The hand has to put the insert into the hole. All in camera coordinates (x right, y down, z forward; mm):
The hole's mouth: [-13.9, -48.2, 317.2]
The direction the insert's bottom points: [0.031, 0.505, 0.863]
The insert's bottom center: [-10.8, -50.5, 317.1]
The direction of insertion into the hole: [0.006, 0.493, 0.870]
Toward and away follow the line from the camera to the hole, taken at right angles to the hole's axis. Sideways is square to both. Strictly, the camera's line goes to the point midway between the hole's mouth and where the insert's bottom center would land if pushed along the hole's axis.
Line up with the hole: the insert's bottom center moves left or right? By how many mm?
3 mm left
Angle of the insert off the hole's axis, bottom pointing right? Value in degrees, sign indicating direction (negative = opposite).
1
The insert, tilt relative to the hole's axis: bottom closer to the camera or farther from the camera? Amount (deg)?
1° closer
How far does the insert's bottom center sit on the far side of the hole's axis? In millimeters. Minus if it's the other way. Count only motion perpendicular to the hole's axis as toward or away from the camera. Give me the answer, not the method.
2
